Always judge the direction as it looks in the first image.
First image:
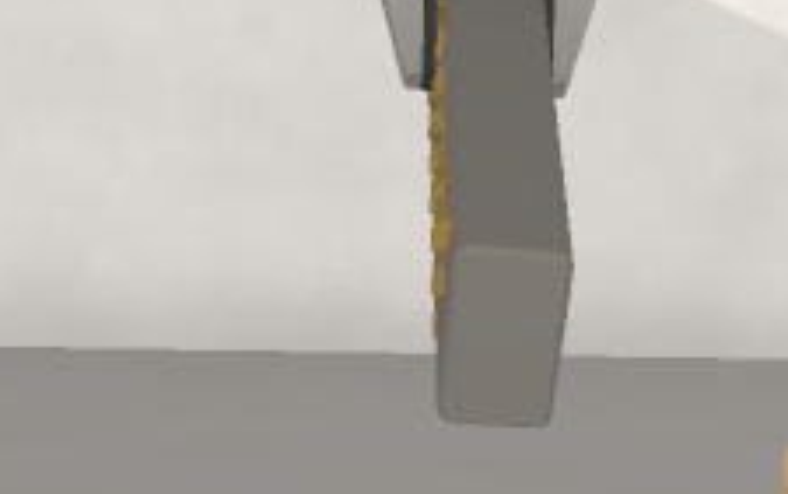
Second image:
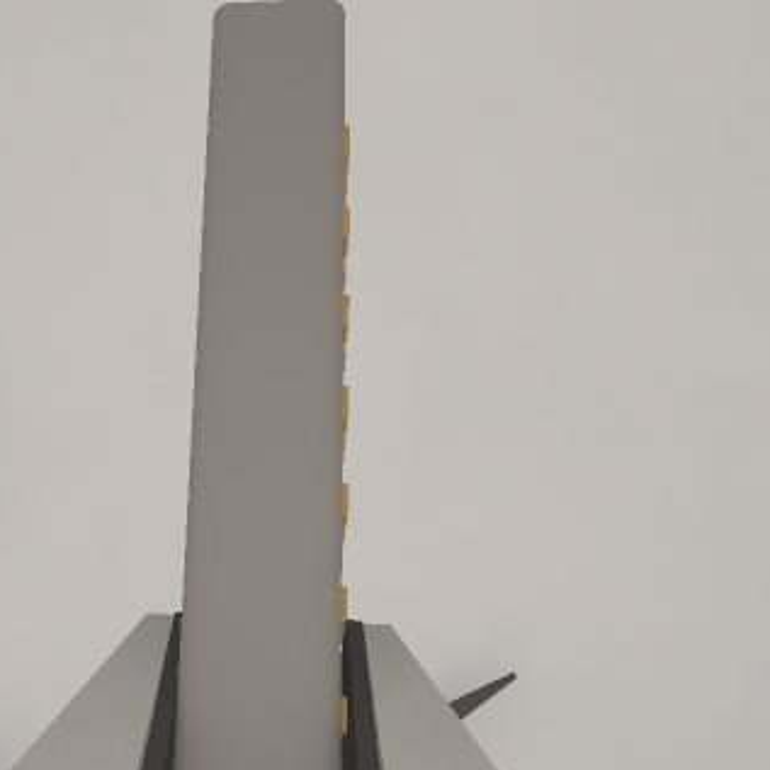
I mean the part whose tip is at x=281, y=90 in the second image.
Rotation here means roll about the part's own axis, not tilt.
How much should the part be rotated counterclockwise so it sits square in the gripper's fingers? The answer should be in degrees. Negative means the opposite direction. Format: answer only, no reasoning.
+3

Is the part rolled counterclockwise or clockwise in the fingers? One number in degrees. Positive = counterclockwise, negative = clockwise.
-3
